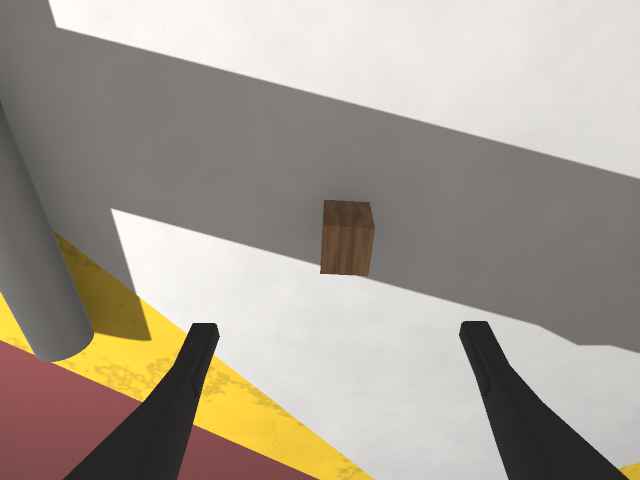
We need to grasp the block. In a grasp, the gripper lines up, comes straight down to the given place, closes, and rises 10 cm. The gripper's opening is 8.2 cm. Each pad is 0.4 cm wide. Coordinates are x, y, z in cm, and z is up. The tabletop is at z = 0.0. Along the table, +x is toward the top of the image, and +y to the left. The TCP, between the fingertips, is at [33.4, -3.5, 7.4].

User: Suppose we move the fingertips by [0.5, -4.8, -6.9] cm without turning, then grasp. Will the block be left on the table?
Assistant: Yes.

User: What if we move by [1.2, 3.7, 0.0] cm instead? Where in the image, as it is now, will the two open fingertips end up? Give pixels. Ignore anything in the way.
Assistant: [101, 300] and [350, 297]

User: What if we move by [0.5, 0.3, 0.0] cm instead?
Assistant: [207, 318] and [453, 316]

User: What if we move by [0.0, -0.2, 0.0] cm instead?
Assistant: [224, 329] and [465, 328]
